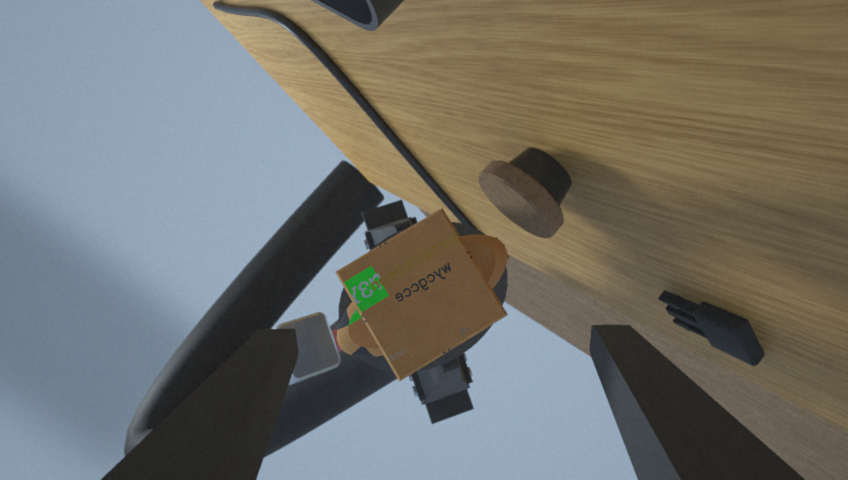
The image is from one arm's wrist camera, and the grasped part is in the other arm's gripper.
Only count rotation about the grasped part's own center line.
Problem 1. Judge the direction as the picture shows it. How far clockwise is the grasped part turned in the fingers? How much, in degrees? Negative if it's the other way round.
-12.2
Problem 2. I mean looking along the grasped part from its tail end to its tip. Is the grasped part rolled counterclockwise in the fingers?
No
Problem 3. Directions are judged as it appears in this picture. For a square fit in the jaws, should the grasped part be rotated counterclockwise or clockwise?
Clockwise
